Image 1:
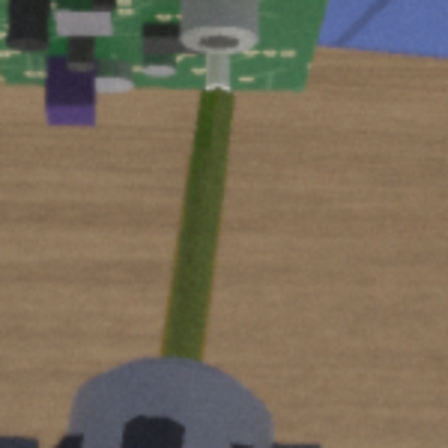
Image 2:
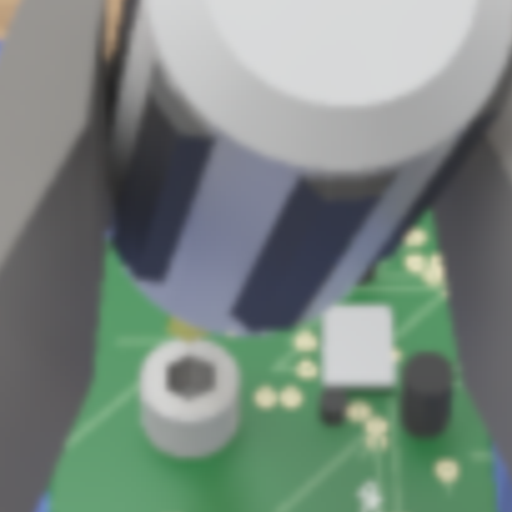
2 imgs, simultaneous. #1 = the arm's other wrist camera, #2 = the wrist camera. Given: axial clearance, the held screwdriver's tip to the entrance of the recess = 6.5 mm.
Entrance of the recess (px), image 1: (219, 42)
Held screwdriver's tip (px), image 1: (217, 97)
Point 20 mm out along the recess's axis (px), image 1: (216, 198)
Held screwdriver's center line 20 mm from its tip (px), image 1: (199, 226)
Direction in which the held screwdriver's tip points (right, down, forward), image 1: [0.12, -0.77, 0.62]
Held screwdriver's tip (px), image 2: (189, 320)
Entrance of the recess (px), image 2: (189, 377)
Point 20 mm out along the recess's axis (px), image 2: (187, 255)
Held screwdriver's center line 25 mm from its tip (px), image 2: (215, 260)
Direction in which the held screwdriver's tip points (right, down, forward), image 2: [-0.11, 0.33, 0.94]
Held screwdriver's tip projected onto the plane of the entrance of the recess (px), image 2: (189, 357)
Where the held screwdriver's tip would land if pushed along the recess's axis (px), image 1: (218, 48)
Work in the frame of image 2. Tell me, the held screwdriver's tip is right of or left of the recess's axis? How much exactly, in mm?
Right, 0.1 mm
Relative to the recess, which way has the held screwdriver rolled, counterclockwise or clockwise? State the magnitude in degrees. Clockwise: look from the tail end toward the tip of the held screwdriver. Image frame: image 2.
Unclear from this view: probably between 20 deg clockwise and 8 deg counterclockwise. A closer look or another angle would help.
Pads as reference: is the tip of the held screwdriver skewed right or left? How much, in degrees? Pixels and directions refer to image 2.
Left, 6 deg
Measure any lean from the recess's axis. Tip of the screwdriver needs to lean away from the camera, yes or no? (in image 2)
No
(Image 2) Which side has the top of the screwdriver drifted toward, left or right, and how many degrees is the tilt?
Right, 5°
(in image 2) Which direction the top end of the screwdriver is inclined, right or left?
It is inclined to the right.
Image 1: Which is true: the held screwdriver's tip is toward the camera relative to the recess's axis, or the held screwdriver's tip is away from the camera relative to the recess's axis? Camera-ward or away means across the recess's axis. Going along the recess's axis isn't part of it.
Away
